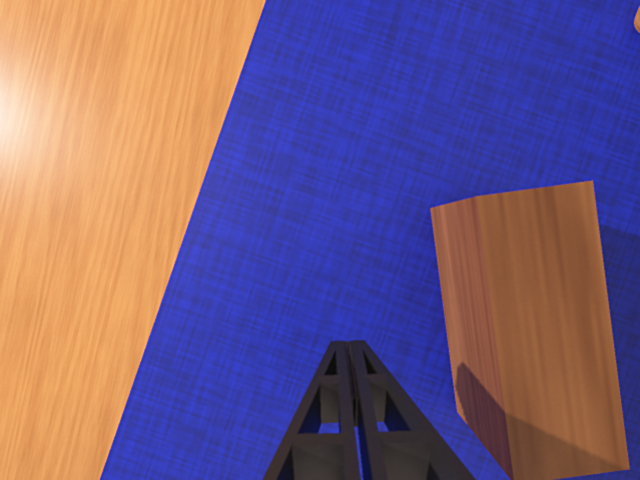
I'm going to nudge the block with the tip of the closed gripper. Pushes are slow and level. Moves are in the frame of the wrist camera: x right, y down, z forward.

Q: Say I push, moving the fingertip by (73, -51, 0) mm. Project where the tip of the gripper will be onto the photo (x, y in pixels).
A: (532, 224)

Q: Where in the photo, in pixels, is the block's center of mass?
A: (513, 316)

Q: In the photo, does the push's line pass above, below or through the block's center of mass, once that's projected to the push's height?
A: Above it

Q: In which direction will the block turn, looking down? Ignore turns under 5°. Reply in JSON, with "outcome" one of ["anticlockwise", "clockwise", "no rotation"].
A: {"outcome": "clockwise"}

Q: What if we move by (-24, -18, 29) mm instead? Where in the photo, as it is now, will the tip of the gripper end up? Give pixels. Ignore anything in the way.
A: (293, 297)

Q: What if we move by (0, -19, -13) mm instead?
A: (350, 312)

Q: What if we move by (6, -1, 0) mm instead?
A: (362, 350)

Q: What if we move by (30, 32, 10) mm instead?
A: (417, 423)

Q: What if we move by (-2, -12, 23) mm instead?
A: (340, 312)

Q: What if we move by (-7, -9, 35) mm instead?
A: (328, 313)
